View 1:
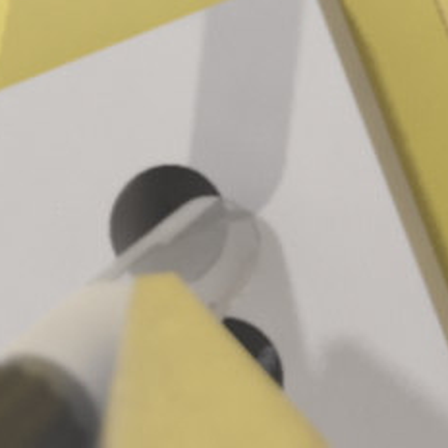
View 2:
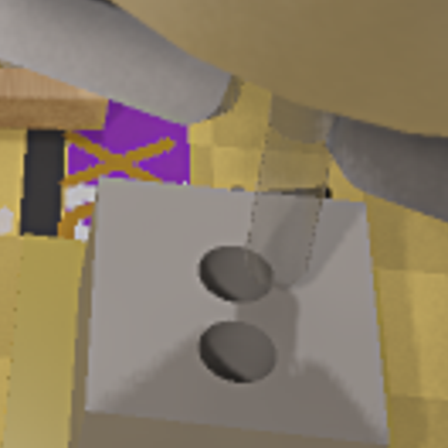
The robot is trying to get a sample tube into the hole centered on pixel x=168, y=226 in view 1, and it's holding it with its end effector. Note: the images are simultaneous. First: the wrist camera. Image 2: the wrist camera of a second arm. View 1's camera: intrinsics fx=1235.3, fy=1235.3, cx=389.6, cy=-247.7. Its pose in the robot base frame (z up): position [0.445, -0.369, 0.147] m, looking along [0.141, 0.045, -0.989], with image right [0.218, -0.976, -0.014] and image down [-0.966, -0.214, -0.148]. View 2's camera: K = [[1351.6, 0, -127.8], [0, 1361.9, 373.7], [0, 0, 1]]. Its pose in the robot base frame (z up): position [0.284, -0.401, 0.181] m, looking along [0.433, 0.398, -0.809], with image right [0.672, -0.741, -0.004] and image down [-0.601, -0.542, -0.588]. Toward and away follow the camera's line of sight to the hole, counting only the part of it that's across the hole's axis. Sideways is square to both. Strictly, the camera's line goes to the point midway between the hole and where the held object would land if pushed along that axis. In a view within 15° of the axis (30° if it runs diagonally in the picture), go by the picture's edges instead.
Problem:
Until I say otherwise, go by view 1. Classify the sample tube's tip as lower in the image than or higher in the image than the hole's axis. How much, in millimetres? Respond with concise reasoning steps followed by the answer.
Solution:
Tip at (214, 246), hole at (168, 226)
Gap along the axis ≈ 5.1 mm
Pushed straight in, it lands at (222, 232)
Its miss has a component of 6.6 px toward the bottom of the picture
Scale that way ≈ 11.49 px/mm
Offset = 6.6 / 11.49 = 0.6 mm
=> lower, 0.6 mm

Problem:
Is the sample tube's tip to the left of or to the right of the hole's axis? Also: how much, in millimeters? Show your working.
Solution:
Tip at (214, 246), hole at (168, 226)
Gap along the axis ≈ 5.1 mm
Pushed straight in, it lands at (222, 232)
Its miss has a component of 54.3 px to the right
Scale that way ≈ 10.96 px/mm
Offset = 54.3 / 10.96 = 5.0 mm
=> right, 5.0 mm
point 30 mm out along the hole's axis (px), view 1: (83, 329)
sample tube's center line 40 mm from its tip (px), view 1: (29, 433)
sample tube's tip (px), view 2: (275, 266)
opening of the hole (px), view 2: (235, 273)
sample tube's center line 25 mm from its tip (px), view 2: (301, 132)
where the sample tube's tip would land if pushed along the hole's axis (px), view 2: (266, 289)

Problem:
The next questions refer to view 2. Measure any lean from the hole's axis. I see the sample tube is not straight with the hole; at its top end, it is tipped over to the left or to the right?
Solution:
It is tipped to the left.

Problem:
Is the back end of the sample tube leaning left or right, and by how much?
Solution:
Left, 6°
